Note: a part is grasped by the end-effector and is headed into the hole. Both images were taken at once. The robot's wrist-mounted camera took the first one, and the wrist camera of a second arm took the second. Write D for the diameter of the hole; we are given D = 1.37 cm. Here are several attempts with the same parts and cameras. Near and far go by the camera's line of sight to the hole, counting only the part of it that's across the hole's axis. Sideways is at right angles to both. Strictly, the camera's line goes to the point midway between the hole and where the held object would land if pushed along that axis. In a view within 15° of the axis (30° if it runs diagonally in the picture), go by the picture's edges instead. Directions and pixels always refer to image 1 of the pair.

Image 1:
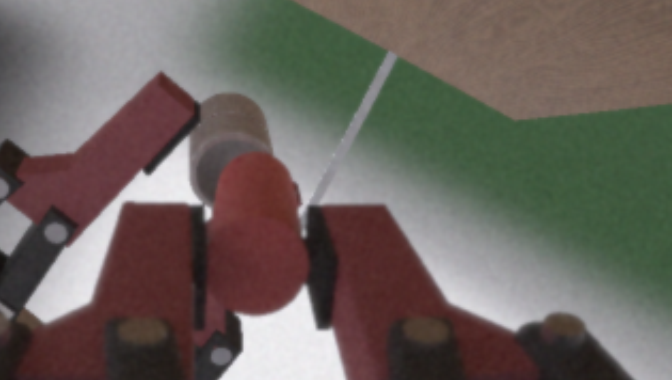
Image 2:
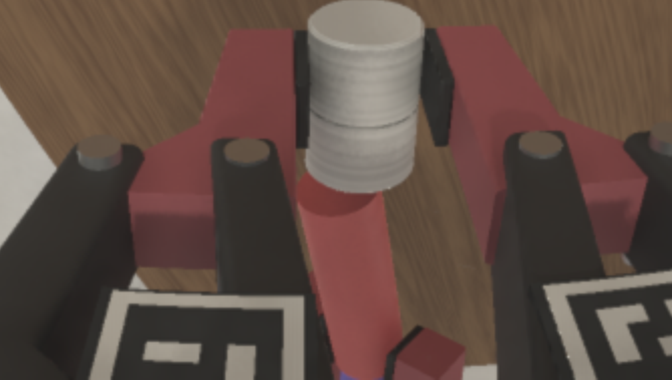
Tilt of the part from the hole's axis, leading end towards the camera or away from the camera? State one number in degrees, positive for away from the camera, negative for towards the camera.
12
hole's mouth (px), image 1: (233, 174)
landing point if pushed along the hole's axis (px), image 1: (253, 175)

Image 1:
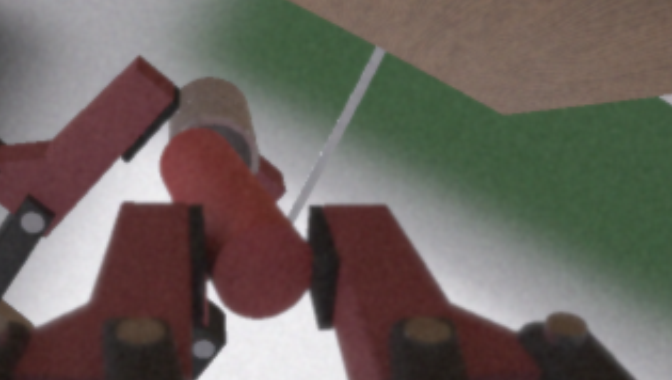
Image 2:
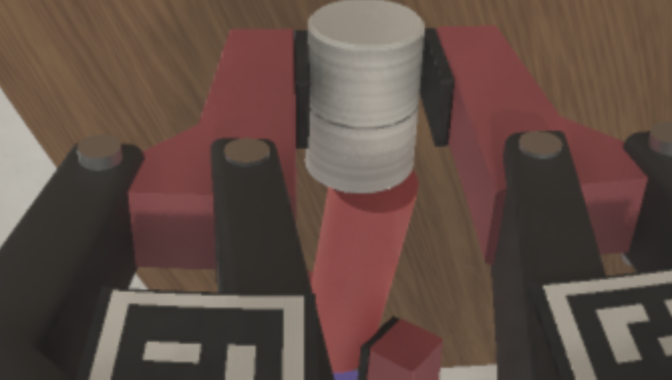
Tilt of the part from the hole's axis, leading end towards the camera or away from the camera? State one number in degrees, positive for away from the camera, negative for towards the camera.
4
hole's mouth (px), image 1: (213, 160)
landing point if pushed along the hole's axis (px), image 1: (196, 160)

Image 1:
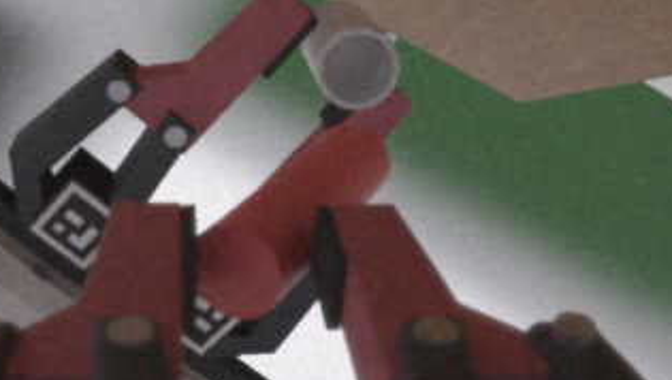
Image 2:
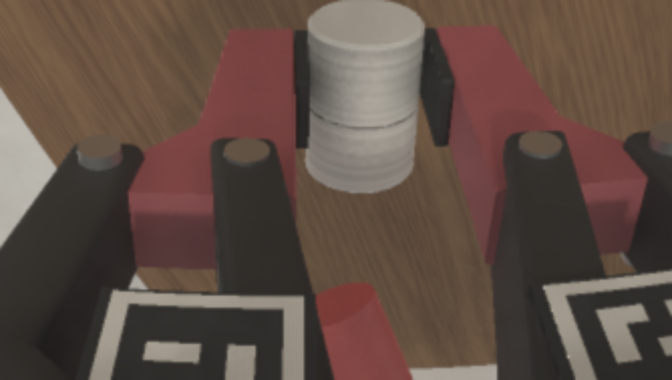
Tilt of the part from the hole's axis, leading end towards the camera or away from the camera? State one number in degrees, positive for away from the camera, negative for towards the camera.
17
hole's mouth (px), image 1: (358, 69)
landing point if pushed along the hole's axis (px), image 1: (334, 120)
